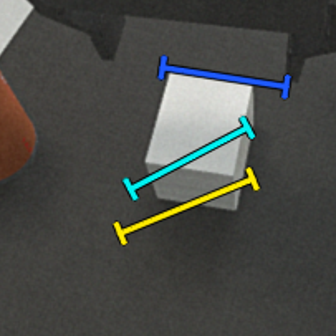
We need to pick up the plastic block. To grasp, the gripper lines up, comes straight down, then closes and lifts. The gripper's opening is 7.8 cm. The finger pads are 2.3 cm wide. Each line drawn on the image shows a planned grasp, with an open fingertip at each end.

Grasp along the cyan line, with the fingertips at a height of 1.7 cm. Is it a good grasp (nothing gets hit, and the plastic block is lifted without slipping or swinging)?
No
